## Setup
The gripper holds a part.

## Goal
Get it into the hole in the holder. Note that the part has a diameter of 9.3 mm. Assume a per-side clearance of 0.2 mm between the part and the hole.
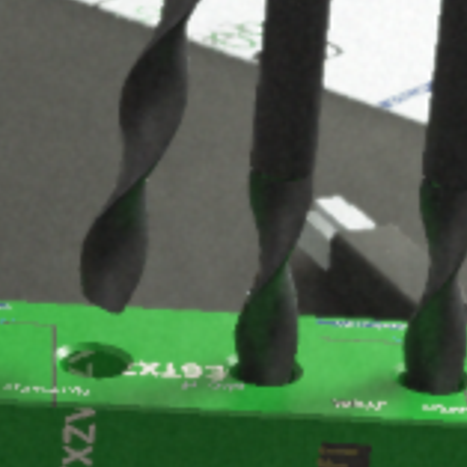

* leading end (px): [101, 301]
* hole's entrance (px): [93, 360]
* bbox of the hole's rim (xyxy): [59, 344, 127, 375]
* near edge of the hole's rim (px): [92, 375]
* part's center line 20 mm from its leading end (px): [135, 168]
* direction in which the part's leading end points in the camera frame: [-0.25, 0.95, 0.17]
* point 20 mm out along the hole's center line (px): [103, 230]
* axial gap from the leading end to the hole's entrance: 9.4 mm
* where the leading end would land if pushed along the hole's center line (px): [96, 362]
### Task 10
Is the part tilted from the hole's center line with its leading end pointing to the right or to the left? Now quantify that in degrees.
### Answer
9.5 deg left
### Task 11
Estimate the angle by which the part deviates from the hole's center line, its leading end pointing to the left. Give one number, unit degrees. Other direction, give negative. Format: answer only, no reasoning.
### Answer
9.5
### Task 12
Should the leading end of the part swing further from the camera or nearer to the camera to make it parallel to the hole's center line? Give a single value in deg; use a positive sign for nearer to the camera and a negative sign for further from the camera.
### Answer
-6.3
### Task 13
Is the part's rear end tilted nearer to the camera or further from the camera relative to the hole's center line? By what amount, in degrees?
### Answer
6.3 deg further
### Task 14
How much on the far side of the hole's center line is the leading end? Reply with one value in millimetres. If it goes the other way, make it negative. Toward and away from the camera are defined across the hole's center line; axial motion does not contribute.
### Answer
-0.6
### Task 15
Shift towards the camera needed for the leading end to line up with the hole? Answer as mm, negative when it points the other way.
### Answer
-0.6
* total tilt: 11.4 deg
